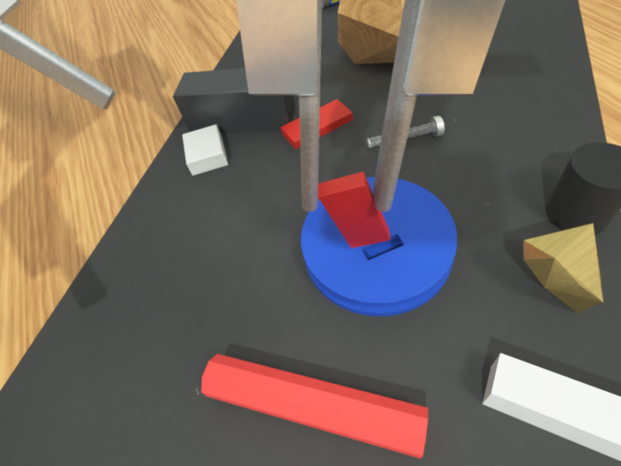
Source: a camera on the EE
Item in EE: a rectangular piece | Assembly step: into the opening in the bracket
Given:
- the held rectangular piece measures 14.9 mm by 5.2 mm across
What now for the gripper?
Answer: Tilt the rectangular piece's top 13° to the right and 6° away from the viewer, pivoting on its tip. Roll it 22° anticlockwise, as seen from its top. Move the rectangular piece 4.7 mm to the right. Then slide it straight in.

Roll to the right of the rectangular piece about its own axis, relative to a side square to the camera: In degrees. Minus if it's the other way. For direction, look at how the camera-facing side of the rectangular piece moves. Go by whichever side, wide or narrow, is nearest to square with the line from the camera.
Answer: -19
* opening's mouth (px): (382, 247)
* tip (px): (369, 238)
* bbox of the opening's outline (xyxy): [361, 233, 404, 260]
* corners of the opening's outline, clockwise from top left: (361, 249), (397, 233), (404, 244), (367, 260)
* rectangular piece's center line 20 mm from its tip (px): (354, 210)
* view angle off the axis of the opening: 34°
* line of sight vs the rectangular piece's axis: 31°
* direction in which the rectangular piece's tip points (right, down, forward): [0.37, 0.47, 0.80]
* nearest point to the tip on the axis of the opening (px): (382, 239)
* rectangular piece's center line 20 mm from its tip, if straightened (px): (368, 204)
